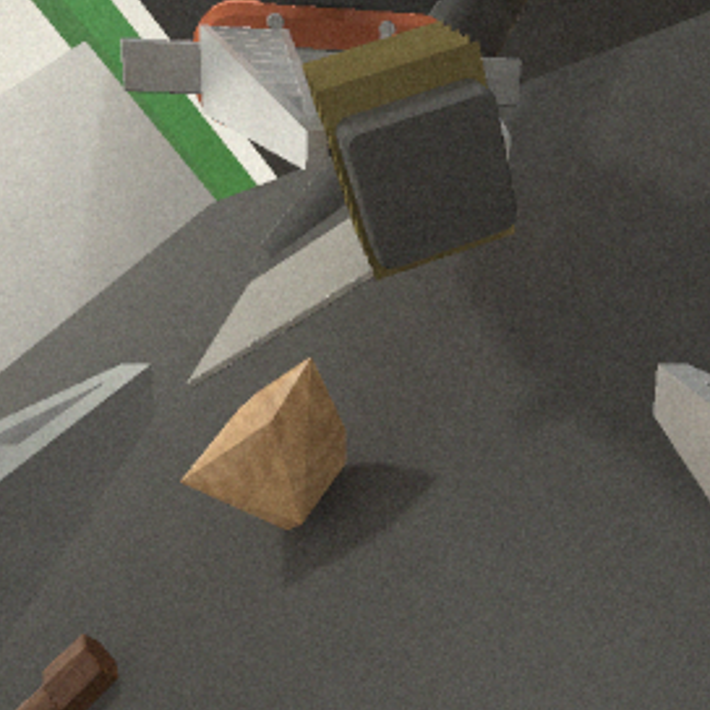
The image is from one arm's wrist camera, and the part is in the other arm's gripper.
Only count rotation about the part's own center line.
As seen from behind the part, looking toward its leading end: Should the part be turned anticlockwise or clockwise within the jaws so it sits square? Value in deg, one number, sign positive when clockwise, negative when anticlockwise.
-19
